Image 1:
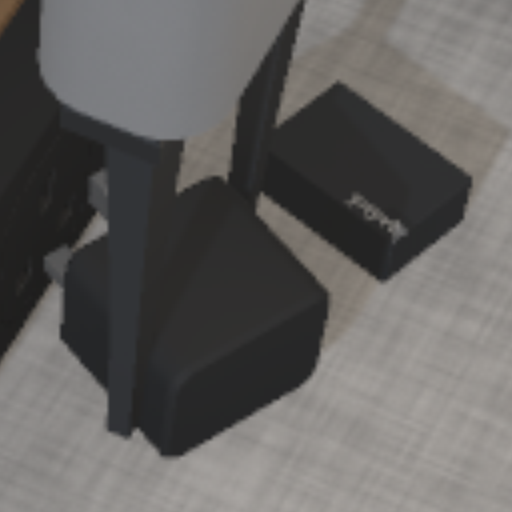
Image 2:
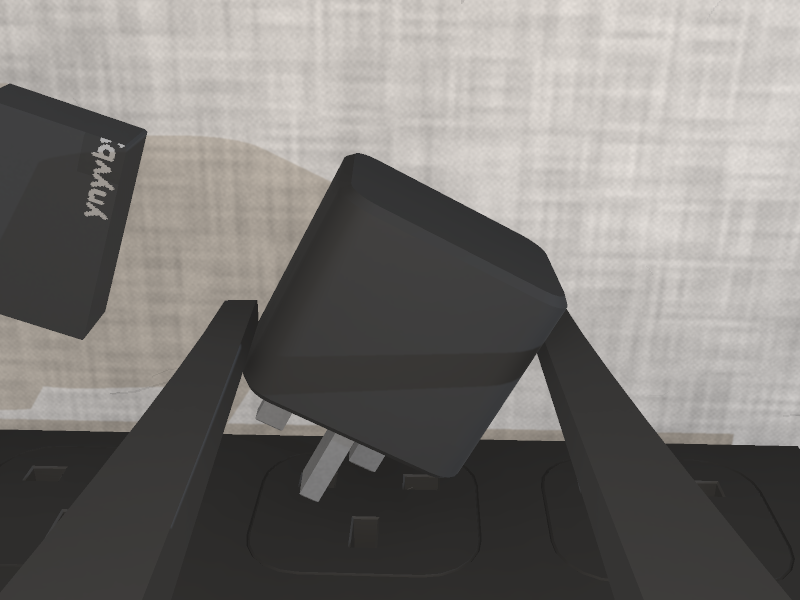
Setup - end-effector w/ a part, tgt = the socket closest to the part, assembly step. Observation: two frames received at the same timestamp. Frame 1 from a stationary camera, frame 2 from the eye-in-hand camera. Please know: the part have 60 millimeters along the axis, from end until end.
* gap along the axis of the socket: 7 mm
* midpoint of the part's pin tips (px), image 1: [93, 206]
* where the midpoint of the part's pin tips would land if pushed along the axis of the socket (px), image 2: [313, 494]
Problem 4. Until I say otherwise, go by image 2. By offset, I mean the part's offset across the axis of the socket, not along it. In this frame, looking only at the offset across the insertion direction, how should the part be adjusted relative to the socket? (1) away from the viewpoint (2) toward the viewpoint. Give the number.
2
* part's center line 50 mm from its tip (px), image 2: [430, 265]
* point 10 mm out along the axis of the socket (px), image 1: [85, 231]
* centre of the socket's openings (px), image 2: [366, 508]
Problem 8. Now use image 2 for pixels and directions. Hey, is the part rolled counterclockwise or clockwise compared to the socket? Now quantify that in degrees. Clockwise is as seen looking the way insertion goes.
counterclockwise, 2.3°
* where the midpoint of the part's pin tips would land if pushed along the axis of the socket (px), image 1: [67, 196]
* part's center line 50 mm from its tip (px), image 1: [222, 351]
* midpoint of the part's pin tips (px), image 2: [312, 466]
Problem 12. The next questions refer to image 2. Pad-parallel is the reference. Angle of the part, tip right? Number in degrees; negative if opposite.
-28.2
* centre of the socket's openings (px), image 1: [46, 216]
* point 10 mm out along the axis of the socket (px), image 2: [366, 466]
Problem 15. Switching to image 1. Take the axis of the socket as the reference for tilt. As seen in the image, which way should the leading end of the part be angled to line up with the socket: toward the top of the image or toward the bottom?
bottom
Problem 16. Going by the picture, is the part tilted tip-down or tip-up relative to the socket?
tip-up
